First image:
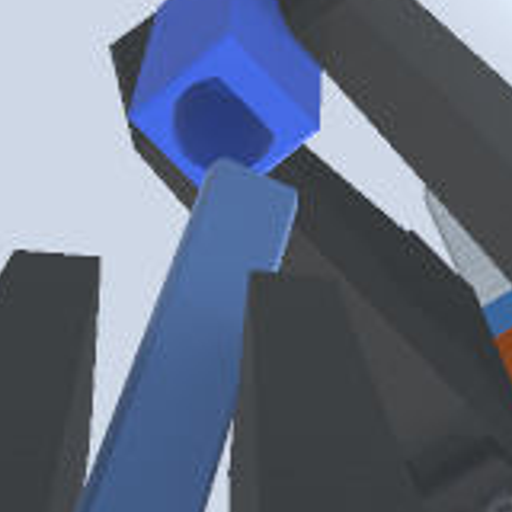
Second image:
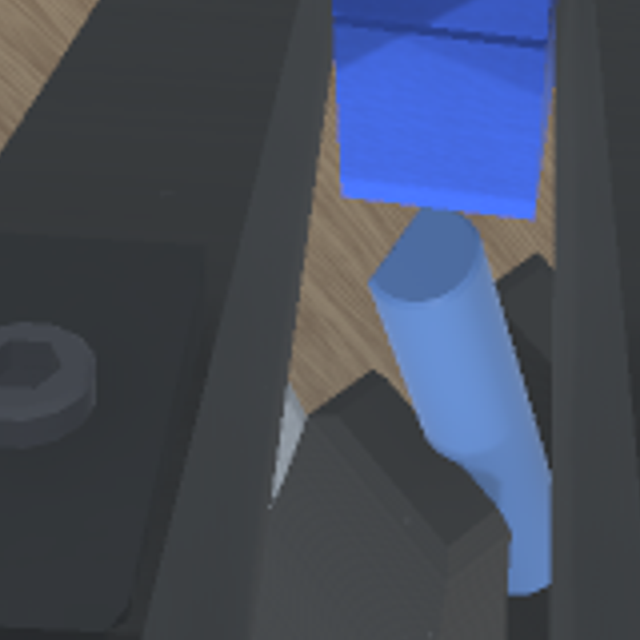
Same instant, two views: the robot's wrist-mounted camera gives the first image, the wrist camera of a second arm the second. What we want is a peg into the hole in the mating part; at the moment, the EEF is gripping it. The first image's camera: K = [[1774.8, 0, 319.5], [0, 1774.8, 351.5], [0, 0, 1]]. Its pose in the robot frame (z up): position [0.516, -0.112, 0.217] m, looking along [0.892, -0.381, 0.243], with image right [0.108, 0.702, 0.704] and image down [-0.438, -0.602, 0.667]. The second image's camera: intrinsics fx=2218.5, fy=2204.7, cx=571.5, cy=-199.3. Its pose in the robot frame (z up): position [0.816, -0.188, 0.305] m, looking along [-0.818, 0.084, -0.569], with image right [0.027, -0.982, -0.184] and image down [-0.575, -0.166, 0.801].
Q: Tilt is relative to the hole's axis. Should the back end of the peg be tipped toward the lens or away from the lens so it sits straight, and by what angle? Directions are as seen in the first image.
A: Toward the lens, 7.7°
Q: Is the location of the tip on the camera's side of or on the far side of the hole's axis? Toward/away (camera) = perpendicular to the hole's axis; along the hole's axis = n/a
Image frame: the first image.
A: Far side
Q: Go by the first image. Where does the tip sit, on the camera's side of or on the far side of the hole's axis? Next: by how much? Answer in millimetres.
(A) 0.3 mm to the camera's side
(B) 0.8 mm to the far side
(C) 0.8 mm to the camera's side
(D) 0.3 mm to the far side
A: B
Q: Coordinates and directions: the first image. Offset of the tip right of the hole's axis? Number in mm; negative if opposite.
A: 3.4
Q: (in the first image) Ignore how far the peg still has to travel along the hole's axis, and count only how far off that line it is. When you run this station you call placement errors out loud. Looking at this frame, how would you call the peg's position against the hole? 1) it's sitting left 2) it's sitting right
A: 2
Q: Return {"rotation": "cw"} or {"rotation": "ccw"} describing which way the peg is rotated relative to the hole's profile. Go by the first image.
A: {"rotation": "ccw"}
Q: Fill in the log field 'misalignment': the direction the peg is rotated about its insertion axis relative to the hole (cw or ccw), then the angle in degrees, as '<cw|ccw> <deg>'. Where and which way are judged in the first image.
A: ccw 24.4
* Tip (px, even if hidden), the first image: (251, 191)
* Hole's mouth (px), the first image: (223, 125)
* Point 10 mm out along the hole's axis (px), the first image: (215, 170)
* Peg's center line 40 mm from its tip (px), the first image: (150, 484)
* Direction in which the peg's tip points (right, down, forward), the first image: [0.15, -0.61, 0.78]
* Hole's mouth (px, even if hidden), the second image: (451, 131)
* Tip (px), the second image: (422, 253)
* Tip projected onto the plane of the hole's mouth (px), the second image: (422, 166)
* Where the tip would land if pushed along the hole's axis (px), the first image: (257, 138)
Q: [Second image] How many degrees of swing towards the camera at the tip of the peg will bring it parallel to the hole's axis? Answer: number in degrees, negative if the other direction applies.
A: 1.3
